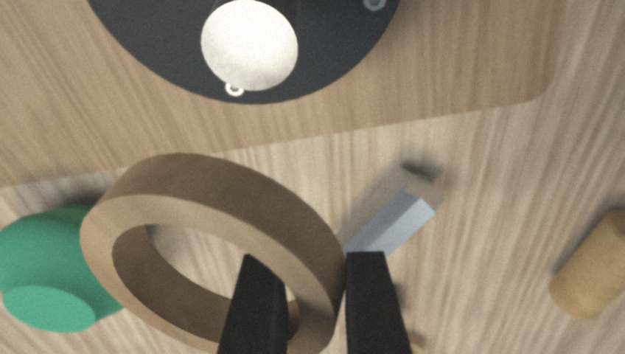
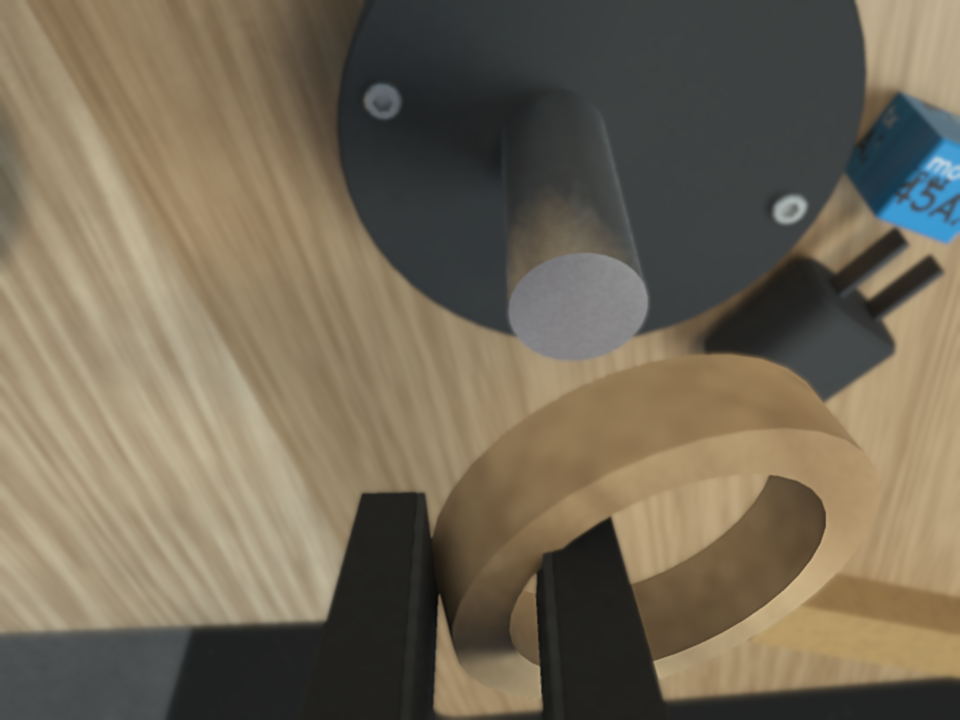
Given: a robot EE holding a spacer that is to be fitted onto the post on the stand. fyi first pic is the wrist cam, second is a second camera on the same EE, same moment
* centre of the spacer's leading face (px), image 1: [227, 249]
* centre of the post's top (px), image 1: [249, 48]
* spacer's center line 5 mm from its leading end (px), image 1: [213, 277]
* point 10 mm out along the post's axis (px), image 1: [243, 73]
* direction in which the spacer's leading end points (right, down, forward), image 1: [0.26, -0.64, 0.72]
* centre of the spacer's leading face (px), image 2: [631, 507]
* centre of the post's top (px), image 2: [577, 310]
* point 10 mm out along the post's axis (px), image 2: [585, 361]
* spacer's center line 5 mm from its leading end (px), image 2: [655, 556]
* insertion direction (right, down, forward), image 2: [0.00, -0.68, 0.73]
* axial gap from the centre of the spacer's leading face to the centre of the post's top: 40.1 mm
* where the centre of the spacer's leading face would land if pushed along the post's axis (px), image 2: [584, 238]
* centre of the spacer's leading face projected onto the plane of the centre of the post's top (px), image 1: [255, 99]

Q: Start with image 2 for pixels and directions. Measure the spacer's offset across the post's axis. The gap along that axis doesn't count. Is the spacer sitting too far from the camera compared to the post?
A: No

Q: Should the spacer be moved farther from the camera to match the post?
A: Yes

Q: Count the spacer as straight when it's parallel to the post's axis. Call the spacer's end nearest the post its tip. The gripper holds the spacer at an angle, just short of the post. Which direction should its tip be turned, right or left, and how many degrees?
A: Right, 15 degrees

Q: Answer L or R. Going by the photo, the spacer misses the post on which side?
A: R

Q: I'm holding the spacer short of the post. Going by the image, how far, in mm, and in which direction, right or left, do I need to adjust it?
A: 2.3 mm, left

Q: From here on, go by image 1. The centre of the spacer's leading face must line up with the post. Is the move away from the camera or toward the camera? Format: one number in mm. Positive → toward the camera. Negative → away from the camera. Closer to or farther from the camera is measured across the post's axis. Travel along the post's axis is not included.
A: 10.9

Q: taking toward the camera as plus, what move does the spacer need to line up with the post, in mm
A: +10.9 mm

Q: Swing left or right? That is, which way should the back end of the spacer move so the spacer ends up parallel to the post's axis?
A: right

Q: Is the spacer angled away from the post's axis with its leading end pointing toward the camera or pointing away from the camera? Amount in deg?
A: toward, 4°

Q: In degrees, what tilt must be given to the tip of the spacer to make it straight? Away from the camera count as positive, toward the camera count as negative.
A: +4°
